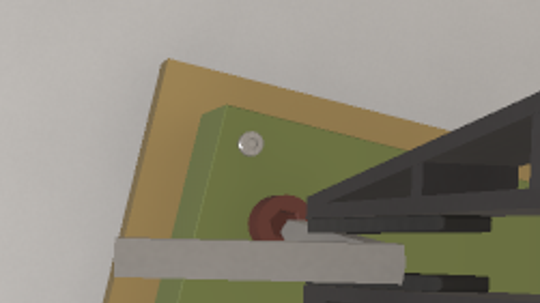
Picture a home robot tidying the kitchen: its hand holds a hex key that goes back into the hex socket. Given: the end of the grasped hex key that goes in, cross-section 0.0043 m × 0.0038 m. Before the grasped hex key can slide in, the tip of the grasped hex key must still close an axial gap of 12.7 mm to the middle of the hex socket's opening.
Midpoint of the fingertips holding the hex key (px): (328, 252)
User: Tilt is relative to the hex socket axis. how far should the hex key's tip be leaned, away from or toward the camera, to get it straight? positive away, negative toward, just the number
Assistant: -10°
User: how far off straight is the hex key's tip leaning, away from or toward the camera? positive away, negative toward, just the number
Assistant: +10°
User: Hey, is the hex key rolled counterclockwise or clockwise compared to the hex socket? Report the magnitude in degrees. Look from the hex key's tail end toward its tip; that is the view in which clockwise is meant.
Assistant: Counterclockwise, 13°
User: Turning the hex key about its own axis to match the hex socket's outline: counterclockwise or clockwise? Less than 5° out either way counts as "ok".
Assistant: Clockwise
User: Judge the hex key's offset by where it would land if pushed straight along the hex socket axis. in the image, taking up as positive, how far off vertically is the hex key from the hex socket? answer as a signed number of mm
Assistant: -1.2 mm
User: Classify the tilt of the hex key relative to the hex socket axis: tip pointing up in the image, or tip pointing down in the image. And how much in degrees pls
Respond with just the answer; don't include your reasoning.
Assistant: Up, 2°
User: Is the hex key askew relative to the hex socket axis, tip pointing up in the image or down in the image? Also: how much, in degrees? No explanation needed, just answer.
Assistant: Up, 2°
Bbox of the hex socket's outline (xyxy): [272, 210, 299, 237]
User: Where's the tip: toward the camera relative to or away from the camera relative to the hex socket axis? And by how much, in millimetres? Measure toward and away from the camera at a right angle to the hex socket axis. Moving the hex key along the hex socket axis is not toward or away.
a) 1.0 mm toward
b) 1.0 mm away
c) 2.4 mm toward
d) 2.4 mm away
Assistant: c
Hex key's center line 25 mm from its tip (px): (315, 239)
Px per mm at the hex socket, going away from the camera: 5.9
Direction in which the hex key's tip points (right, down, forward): [0.11, -0.13, 0.99]
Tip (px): (294, 232)
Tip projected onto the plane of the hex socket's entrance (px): (271, 231)
